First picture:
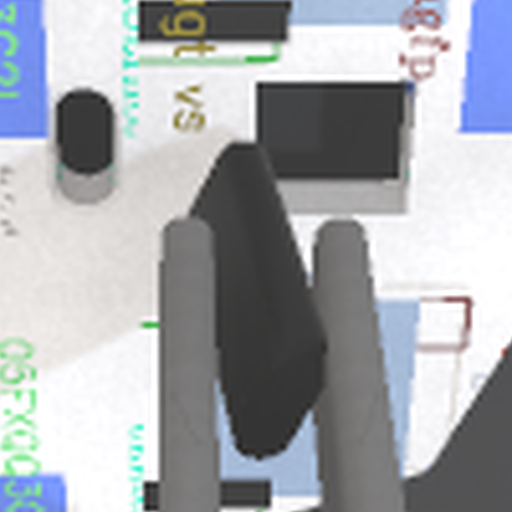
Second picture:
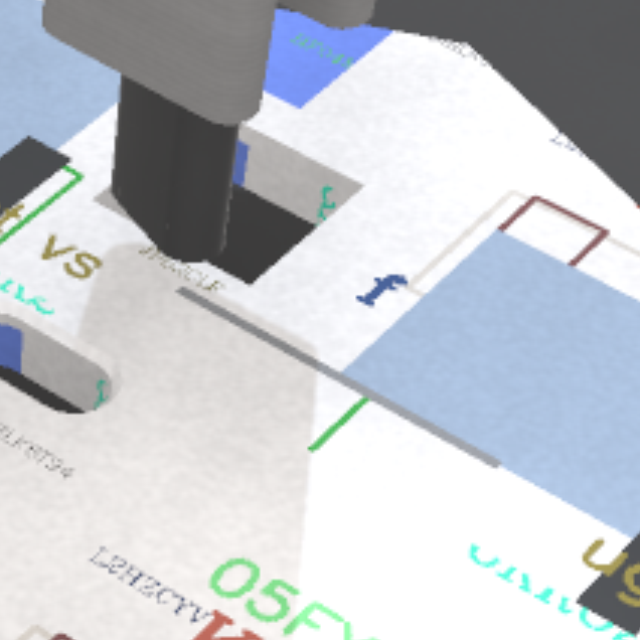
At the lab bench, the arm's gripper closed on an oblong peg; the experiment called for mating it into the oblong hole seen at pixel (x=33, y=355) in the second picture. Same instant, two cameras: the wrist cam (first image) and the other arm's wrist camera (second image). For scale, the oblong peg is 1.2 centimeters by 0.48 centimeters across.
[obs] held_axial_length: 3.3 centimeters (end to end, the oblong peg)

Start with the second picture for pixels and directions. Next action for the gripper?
Swing the oblong peg's tail end 7 deg toward the camera, pivoting on its tip. Twist it 26 deg counterclockwise, as seen from its tail end. Shift the oblong peg 8.7 mm left and 9.8 mm toward the camera. Then guide it straight in.
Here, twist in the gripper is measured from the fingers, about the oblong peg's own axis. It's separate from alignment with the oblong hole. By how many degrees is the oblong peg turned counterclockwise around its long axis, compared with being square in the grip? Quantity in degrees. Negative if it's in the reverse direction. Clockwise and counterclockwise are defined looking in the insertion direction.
-26
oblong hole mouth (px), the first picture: [84, 152]
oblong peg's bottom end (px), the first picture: [224, 195]
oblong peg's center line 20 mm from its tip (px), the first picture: [258, 312]
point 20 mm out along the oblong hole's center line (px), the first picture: [80, 276]
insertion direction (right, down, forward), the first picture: [-0.02, -0.57, 0.82]
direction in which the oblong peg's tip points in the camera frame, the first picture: [-0.12, -0.52, 0.85]
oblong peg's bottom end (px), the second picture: [166, 216]
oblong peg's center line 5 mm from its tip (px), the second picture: [172, 157]
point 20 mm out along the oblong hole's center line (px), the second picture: [46, 135]
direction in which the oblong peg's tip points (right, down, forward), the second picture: [0.02, 0.72, 0.69]
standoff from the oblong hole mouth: 5.3 mm
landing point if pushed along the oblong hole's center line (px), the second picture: [160, 271]
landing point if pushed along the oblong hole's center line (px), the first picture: [222, 164]
